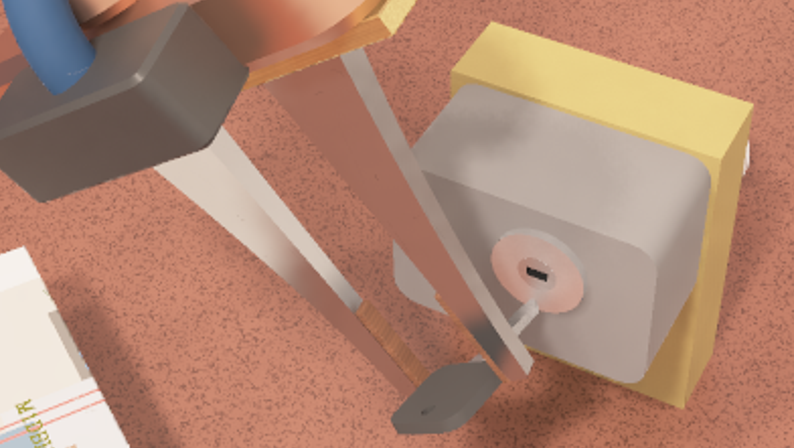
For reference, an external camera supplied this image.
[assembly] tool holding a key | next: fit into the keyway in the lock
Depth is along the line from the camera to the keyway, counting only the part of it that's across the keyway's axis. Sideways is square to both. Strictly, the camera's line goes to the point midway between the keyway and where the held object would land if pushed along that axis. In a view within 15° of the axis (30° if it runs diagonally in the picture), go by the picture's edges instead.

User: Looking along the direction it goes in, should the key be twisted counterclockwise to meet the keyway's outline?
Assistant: No.

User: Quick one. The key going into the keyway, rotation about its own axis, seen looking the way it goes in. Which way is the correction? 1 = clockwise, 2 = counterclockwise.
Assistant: 1

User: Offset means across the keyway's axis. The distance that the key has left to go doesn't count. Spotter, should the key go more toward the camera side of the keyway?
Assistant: Yes

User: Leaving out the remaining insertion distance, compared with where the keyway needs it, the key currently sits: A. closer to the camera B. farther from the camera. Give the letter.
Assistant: B

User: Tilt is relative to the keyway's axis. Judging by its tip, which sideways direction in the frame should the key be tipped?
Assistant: Left

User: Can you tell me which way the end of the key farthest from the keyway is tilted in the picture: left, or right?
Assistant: Left

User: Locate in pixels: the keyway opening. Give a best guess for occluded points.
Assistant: (536, 274)

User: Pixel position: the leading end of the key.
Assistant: (534, 303)

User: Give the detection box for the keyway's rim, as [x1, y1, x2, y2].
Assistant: [526, 266, 547, 282]

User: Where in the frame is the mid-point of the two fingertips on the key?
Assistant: (469, 382)

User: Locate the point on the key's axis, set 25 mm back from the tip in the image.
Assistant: (486, 355)

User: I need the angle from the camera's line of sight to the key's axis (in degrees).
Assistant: 51

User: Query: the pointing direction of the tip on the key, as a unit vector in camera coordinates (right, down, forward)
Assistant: [0.55, -0.51, 0.66]

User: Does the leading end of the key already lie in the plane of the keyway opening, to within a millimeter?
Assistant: Yes

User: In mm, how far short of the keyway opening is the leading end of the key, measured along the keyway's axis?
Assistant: 0.4 mm

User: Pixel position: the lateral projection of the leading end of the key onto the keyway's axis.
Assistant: (536, 275)

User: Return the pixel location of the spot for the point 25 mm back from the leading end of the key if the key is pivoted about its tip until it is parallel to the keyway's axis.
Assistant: (495, 362)
